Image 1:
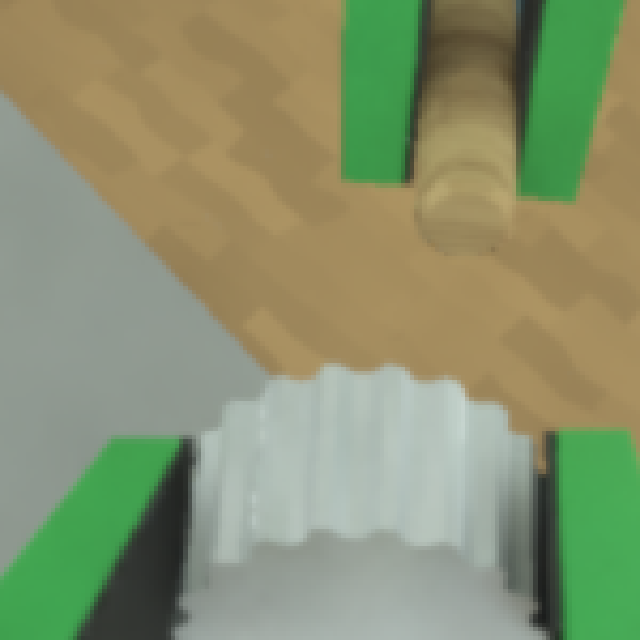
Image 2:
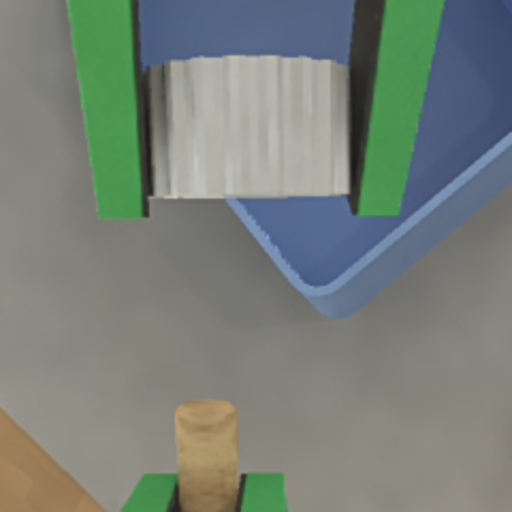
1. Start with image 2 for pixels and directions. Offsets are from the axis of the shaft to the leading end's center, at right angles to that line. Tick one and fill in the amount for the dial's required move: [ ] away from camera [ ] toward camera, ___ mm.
Toward camera, 1.8 mm
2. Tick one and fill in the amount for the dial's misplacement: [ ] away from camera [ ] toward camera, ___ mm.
Away from camera, 1.8 mm
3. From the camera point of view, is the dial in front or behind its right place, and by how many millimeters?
Behind, 1.8 mm
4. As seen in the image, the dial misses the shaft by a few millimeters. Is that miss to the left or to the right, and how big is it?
To the right, 6.9 mm
